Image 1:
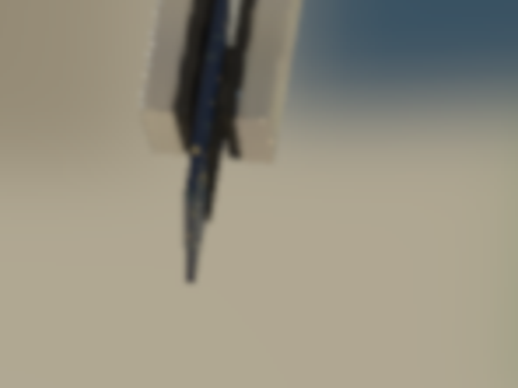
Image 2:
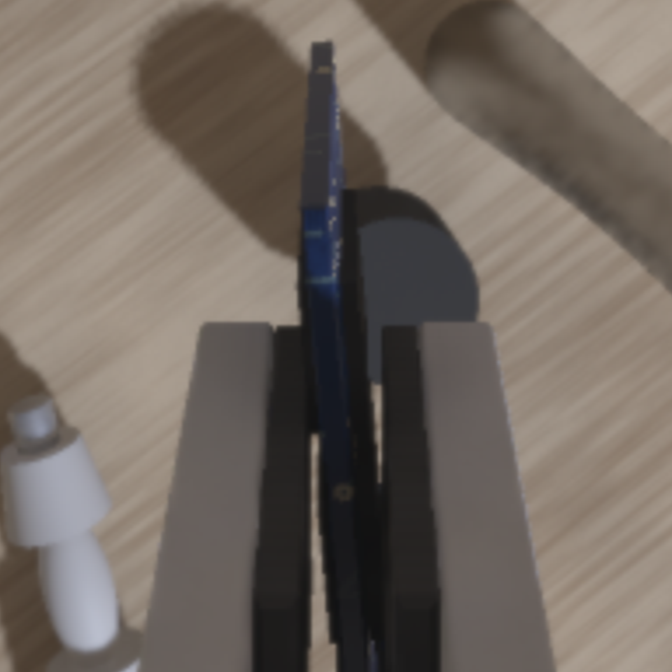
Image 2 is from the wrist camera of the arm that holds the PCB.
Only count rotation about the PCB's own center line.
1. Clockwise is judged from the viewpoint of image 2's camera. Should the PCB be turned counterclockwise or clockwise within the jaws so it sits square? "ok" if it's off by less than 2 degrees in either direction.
clockwise

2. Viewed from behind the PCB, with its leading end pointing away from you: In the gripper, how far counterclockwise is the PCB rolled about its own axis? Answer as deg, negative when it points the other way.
5

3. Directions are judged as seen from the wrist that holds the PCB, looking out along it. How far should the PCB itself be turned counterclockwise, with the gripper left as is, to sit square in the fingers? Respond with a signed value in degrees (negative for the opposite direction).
-5
